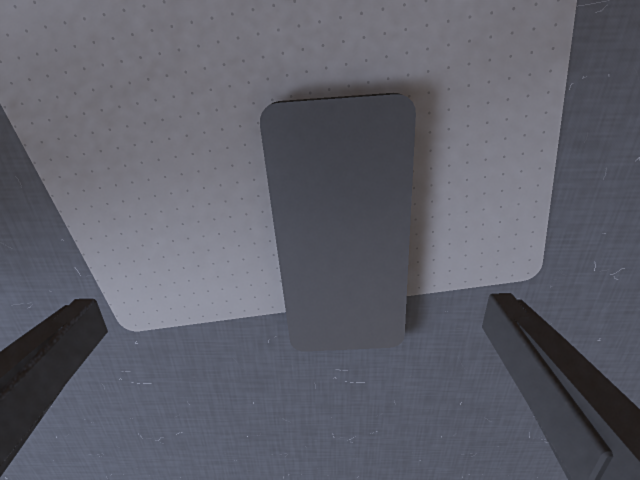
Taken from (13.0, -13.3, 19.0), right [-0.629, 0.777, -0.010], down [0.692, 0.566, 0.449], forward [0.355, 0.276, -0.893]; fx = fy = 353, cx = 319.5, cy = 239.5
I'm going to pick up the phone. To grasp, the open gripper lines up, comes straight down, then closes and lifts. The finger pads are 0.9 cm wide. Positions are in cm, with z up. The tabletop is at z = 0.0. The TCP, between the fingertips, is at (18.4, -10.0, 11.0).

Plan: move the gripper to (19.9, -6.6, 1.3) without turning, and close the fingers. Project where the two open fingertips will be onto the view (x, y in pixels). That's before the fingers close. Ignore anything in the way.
(244, 254) and (432, 251)

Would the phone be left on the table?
Yes.

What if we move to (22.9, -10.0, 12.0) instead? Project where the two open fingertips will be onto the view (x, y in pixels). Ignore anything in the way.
(24, 427) and (377, 425)

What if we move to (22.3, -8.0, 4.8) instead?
(180, 303) and (396, 301)
